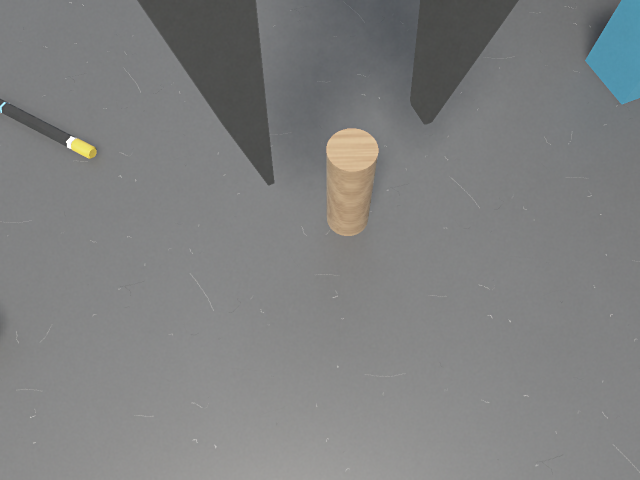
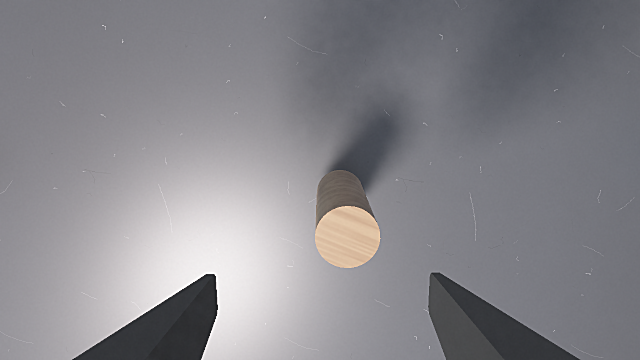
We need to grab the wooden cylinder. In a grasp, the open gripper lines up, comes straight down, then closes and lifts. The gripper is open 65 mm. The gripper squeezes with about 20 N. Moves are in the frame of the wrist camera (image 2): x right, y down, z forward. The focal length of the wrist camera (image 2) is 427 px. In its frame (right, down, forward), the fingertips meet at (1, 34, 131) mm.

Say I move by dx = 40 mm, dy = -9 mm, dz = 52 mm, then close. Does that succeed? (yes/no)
no

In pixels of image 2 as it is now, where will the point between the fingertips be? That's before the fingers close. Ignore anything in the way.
(416, 238)

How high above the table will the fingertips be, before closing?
34 mm

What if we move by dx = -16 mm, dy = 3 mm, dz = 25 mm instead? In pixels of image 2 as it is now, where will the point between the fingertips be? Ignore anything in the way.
(278, 281)

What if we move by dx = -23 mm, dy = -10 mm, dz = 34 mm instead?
(262, 241)

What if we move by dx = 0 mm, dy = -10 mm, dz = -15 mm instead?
(323, 270)
